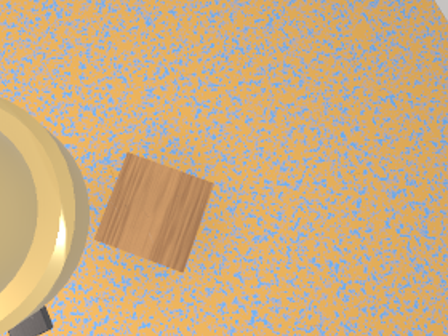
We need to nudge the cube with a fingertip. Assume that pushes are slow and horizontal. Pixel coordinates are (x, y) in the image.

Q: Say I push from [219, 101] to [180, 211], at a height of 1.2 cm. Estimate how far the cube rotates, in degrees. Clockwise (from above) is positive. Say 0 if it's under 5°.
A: 33
